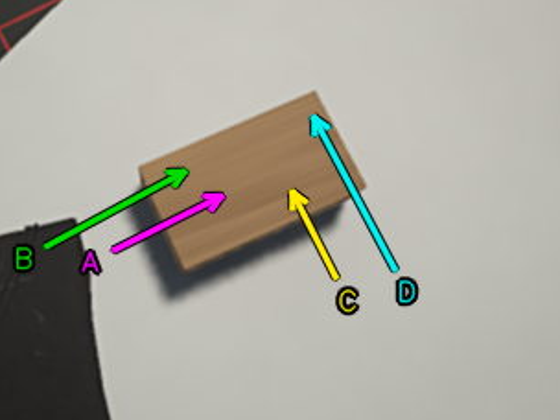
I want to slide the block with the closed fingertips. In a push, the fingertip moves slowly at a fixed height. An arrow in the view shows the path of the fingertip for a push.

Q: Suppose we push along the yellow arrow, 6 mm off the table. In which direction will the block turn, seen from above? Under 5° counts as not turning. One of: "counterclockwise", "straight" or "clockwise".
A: counterclockwise
